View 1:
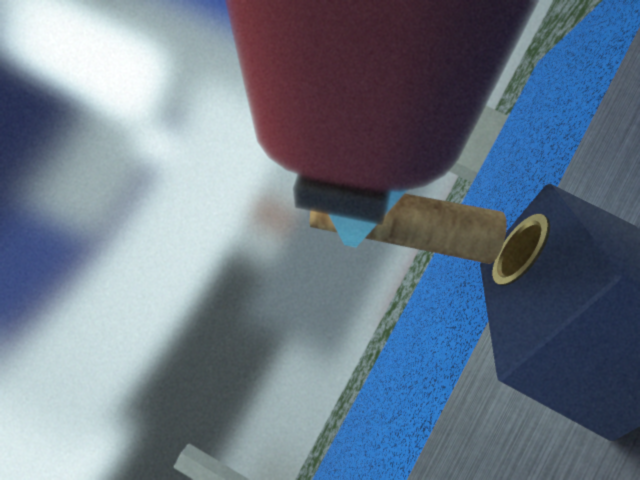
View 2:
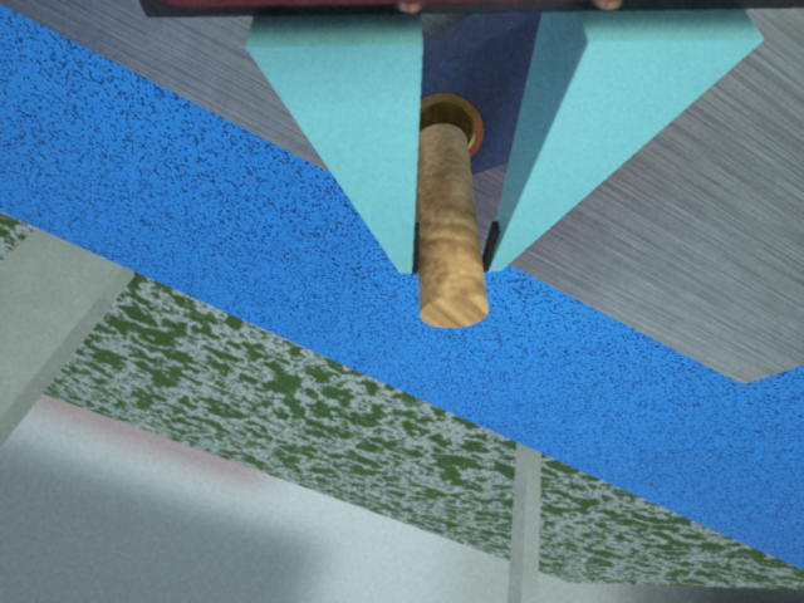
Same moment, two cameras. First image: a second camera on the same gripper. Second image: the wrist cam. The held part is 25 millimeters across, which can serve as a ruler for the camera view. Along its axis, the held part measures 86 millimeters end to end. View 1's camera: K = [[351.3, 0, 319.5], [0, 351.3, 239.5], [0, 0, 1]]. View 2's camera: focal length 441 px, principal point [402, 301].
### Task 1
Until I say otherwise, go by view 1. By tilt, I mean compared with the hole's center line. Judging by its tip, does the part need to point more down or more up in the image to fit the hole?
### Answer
down
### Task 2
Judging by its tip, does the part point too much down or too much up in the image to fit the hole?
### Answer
up
